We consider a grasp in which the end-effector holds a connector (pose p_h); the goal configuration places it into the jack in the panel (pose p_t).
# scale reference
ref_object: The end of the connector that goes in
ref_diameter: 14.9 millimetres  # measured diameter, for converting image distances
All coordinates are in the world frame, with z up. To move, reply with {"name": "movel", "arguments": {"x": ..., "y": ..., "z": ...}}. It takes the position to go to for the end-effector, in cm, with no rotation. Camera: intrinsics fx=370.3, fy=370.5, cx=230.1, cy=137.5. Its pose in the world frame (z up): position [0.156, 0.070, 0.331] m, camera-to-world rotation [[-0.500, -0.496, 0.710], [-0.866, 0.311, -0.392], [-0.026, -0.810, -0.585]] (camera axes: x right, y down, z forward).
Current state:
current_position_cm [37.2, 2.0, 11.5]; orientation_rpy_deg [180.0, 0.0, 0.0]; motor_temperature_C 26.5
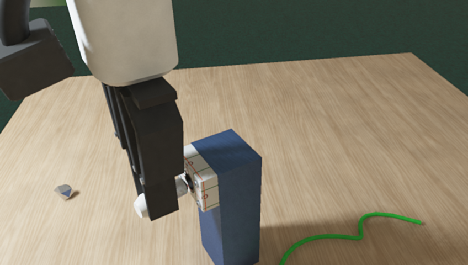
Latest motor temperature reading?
26.5 C
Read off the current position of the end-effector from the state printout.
[37.2, 2.0, 11.5]
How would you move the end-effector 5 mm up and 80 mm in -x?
{"name": "movel", "arguments": {"x": 29.2, "y": 2.0, "z": 12.0}}
